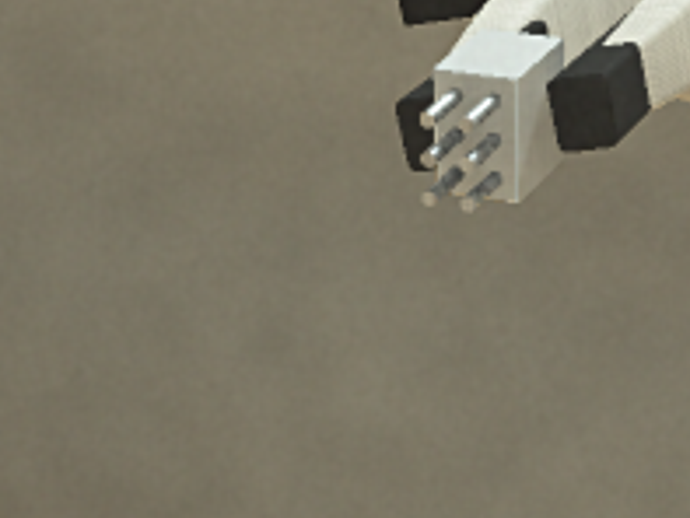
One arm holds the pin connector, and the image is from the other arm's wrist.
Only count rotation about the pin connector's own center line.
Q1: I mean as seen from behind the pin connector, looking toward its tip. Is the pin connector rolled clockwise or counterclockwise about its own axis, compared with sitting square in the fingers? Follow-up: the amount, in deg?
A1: 13 degrees counterclockwise
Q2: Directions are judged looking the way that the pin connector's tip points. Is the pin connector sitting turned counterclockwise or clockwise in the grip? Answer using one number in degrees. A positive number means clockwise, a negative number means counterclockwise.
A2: -13
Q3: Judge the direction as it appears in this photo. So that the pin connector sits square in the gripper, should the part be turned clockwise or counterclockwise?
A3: Counterclockwise
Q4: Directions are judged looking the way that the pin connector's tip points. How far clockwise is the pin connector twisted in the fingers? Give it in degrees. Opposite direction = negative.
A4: -13
